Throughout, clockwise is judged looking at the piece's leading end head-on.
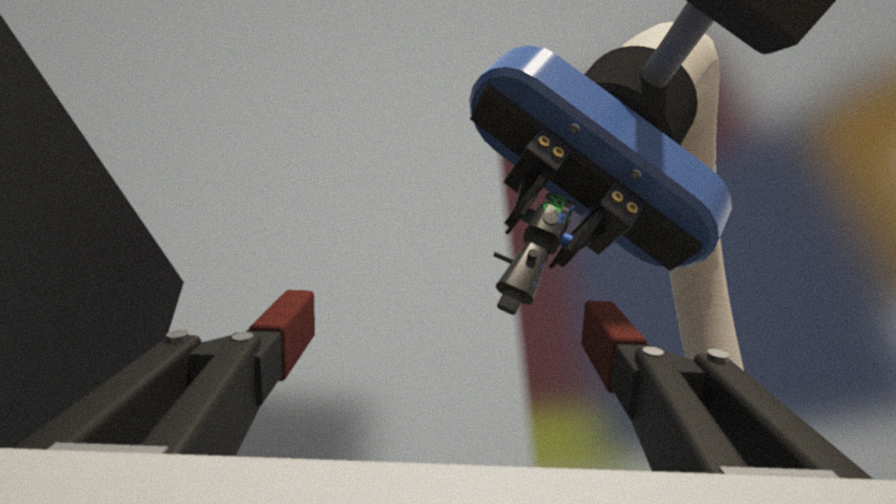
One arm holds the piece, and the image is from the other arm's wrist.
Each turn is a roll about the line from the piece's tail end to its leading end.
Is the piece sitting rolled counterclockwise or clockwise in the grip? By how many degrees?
Counterclockwise, 15°
